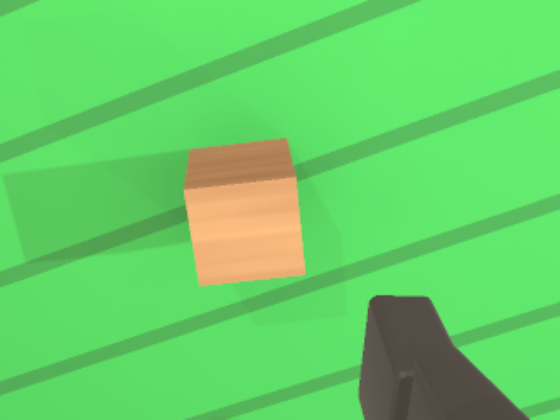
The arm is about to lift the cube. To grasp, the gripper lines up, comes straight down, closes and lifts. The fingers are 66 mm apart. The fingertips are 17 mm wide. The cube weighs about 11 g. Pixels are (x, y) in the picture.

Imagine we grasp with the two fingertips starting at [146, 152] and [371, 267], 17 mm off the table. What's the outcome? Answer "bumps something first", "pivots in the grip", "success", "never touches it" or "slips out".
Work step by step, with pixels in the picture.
Way in: clear.
The fingers overlap it by 10 mm from their tips.
Width at the pads: 36 mm
Once gripped, the pads press on it head-on.
Weight: about 11 g
Center of mass: [244, 209], 2 mm horizontally from the middle of where it's gripped
The pads can hold that.
Answer: success
